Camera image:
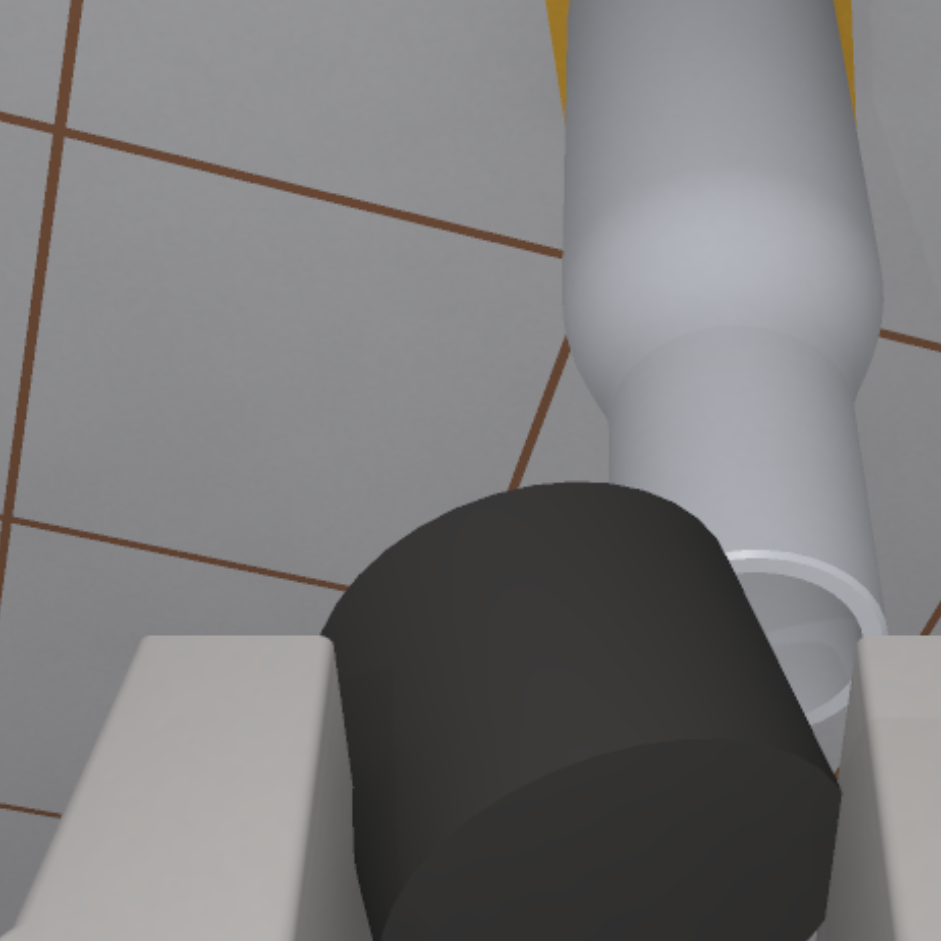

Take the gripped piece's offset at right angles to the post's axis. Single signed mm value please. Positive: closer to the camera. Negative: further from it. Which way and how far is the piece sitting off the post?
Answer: 14.6

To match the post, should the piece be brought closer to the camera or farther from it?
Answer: Farther

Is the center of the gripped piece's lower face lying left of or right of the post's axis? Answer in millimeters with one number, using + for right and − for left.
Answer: -10.6

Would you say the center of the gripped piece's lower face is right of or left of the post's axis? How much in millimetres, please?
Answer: left, 10.6 mm

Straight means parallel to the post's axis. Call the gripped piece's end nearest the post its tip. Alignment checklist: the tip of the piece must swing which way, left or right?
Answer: right

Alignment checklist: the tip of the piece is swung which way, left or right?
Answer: left

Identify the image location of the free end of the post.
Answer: (749, 652)

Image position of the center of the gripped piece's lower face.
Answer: (526, 644)

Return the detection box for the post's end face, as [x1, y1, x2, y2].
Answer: [610, 554, 887, 741]

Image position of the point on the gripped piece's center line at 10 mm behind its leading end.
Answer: (591, 820)

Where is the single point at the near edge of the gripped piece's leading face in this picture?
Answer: (512, 484)

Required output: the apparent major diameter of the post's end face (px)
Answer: 277 px

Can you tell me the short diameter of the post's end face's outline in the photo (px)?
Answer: 185 px

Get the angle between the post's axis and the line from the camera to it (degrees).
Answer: 48.0°

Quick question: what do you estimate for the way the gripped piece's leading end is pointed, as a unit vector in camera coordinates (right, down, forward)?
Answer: [-0.28, -0.65, 0.71]

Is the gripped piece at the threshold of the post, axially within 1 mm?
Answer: no

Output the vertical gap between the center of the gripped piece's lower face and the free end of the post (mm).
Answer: 12.4 mm

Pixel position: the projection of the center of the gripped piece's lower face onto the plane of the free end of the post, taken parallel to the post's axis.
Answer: (533, 453)
